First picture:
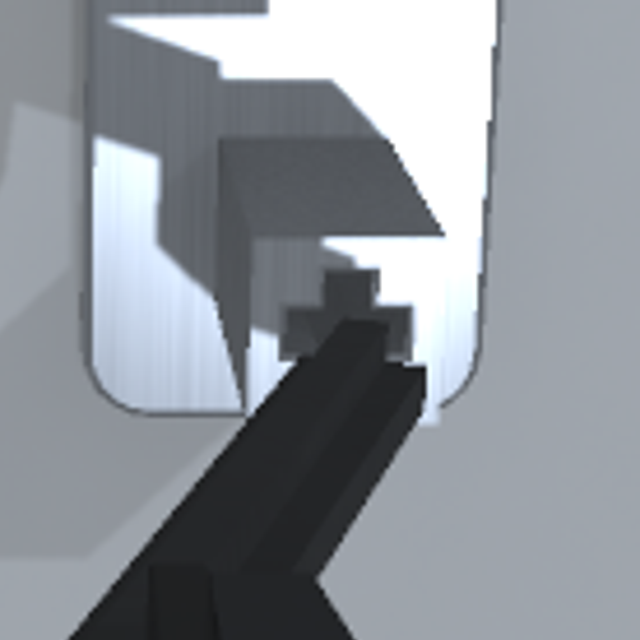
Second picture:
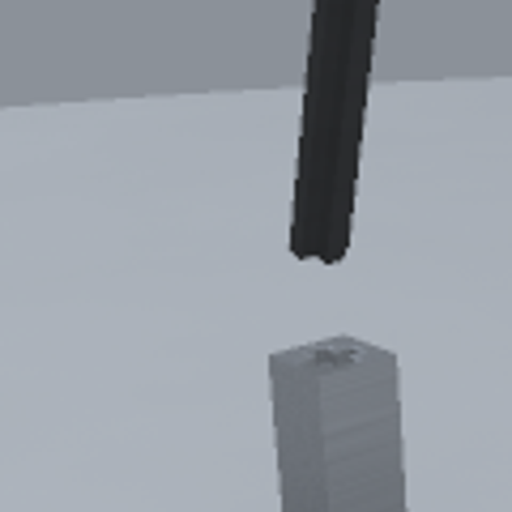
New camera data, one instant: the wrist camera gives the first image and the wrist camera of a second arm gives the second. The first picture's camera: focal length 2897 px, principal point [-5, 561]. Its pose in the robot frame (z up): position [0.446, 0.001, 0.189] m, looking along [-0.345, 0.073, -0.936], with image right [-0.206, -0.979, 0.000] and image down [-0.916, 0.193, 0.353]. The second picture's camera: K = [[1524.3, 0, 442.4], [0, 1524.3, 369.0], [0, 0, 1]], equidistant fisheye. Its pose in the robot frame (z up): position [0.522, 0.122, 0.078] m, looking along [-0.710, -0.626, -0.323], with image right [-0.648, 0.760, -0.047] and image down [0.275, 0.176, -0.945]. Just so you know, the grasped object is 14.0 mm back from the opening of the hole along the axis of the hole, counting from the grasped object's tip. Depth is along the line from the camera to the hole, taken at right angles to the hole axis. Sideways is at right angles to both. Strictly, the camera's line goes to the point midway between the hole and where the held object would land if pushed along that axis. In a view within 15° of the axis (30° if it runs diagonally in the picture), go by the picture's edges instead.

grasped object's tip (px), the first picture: [363, 380]
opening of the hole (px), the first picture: [346, 333]
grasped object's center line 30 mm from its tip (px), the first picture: [241, 550]
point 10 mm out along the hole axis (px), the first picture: [365, 381]
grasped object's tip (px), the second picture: [318, 250]
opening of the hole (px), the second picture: [331, 354]
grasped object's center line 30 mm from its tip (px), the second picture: [343, 24]
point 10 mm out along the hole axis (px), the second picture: [326, 278]
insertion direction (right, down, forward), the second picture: [0.05, 0.95, 0.32]
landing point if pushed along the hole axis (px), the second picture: [326, 358]
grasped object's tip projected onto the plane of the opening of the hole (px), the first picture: [336, 313]
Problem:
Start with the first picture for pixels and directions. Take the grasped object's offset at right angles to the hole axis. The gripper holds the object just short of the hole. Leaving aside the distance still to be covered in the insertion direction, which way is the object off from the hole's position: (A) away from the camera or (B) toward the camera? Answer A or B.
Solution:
B
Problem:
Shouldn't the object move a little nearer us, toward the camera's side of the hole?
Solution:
No
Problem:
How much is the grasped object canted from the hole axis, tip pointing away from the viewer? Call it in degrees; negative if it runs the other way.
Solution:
8
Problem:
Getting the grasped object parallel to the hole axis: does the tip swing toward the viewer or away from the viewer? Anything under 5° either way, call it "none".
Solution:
toward
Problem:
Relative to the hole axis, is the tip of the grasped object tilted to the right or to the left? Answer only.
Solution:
right
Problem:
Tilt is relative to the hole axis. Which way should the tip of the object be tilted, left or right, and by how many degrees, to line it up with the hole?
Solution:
Left, 16 degrees
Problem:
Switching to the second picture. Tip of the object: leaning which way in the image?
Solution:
Left
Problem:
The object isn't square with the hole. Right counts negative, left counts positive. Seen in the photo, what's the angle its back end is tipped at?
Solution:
-9°
